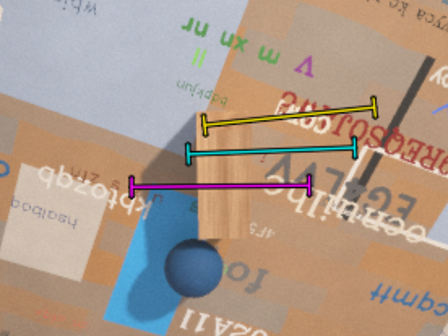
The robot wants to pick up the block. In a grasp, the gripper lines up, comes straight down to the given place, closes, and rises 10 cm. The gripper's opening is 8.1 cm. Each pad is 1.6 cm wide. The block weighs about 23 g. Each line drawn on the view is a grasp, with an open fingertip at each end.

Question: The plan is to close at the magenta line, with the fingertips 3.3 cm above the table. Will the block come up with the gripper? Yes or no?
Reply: No
